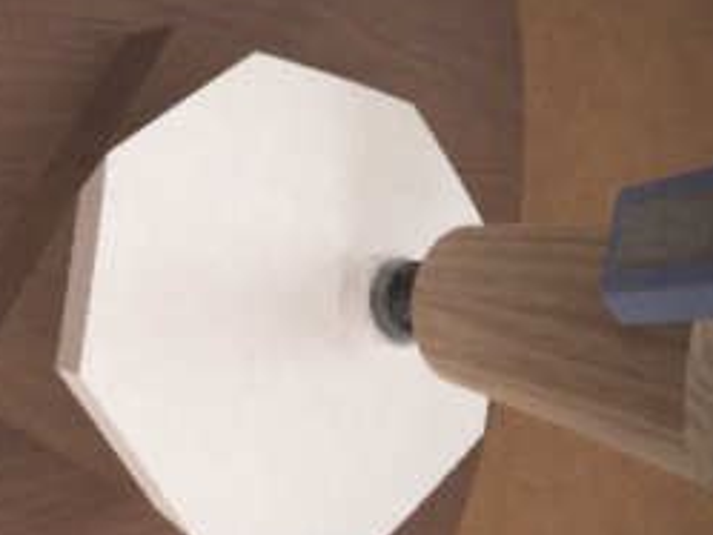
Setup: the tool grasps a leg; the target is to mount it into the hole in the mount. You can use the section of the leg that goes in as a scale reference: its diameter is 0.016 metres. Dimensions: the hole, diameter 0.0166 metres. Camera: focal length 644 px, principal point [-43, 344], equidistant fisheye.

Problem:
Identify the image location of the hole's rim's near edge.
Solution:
[372, 304]
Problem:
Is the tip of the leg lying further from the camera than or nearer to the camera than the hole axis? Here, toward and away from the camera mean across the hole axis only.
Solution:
further
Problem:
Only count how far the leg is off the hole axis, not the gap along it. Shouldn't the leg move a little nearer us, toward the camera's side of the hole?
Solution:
Yes
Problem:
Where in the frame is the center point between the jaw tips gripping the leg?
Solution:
[675, 341]
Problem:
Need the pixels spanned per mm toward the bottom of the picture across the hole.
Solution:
4.7
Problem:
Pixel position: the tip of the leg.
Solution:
[413, 296]
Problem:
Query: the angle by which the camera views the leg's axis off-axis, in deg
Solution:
33°
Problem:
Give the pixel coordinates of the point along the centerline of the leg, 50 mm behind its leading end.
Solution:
[572, 323]
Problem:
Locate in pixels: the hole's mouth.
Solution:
[401, 301]
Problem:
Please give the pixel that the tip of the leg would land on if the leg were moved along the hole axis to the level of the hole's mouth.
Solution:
[409, 297]
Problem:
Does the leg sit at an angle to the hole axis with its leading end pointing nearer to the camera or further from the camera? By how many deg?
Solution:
further, 8°
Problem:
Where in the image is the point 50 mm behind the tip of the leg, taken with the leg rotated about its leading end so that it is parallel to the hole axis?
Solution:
[594, 277]
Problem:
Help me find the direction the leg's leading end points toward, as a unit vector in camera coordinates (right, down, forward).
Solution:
[0.14, -0.14, 0.98]
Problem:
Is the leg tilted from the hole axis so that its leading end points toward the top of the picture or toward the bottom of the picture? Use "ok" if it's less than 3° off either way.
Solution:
up
